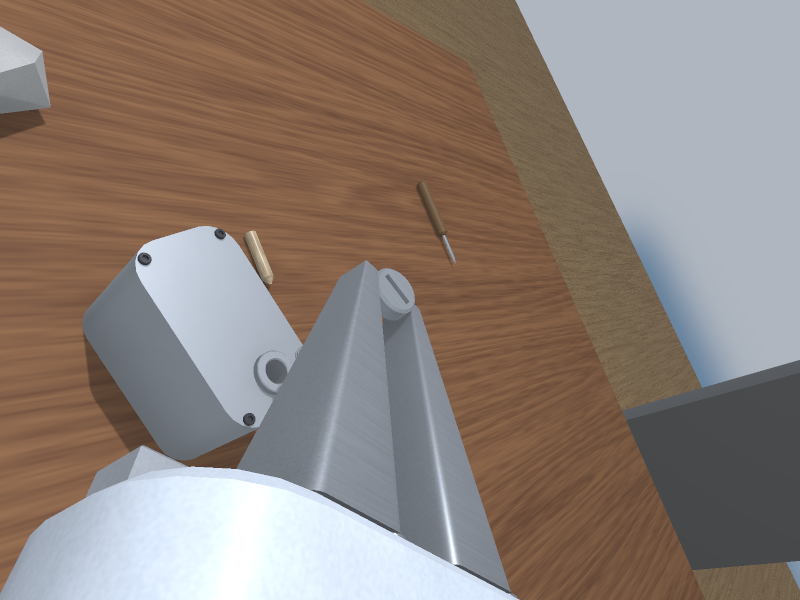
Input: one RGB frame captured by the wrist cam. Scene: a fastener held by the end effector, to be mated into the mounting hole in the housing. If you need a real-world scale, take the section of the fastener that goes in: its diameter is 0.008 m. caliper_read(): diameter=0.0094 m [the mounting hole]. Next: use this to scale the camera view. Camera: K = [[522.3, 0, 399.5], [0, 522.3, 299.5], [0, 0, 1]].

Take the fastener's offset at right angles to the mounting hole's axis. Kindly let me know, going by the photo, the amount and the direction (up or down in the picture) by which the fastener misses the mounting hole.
Down, 0.7 mm

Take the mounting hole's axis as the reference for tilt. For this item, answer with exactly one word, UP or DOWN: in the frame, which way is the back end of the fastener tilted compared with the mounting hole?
UP
